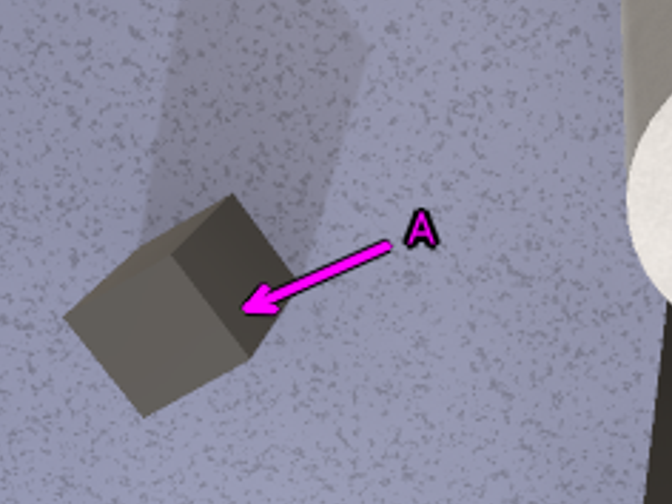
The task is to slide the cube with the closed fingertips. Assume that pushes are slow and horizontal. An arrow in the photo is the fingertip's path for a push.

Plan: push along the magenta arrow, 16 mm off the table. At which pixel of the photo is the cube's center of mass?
(190, 299)

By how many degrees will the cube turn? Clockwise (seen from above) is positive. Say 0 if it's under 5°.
22
